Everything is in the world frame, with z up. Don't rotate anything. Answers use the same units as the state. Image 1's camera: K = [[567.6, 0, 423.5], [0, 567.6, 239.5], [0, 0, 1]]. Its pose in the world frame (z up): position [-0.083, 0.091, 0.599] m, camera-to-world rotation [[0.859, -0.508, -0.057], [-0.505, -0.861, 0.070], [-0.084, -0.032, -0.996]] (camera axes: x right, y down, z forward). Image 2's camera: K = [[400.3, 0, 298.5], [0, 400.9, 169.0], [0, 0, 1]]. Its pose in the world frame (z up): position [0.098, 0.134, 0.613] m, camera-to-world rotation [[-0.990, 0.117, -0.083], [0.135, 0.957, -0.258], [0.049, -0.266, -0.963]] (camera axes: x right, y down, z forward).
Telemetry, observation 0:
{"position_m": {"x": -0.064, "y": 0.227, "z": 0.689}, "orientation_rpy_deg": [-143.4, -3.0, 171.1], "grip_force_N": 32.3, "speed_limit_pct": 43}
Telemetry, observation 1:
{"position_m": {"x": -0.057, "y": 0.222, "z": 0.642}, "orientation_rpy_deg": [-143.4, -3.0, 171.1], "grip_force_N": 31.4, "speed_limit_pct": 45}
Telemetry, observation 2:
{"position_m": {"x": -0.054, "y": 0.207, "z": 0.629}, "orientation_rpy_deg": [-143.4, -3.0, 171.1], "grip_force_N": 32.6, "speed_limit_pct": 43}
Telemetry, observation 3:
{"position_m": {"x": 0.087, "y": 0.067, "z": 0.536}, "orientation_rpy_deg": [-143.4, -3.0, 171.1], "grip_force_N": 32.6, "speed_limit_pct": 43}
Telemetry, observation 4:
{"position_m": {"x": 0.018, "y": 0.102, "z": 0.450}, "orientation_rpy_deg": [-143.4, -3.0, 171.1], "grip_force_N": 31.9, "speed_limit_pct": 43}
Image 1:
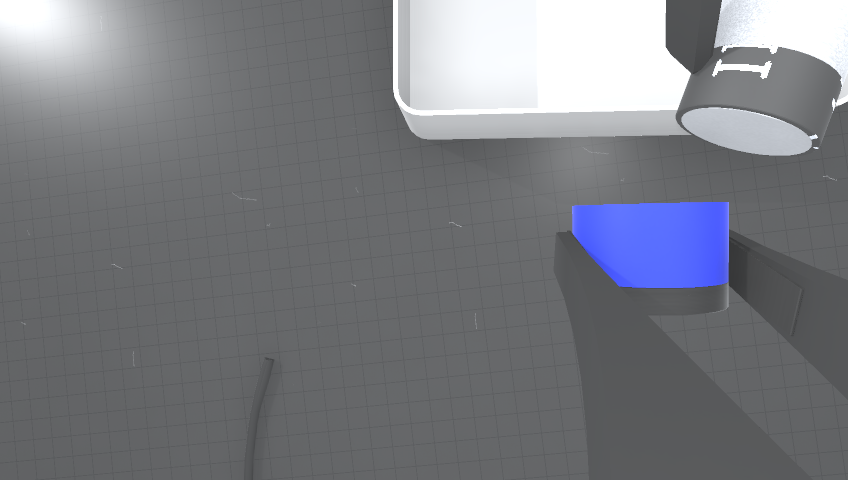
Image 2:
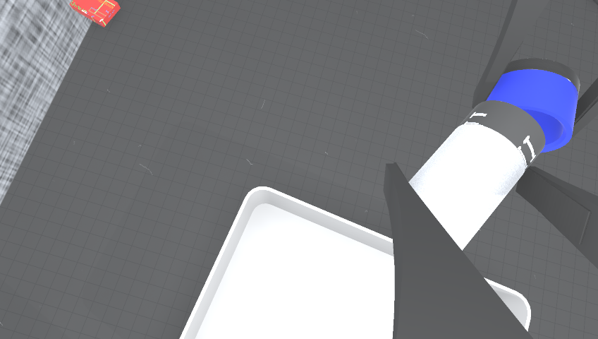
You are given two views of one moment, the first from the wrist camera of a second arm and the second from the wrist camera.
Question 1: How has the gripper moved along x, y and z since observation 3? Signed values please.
{"x": -0.069, "y": 0.035, "z": -0.086}
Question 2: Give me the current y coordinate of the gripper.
0.102 m
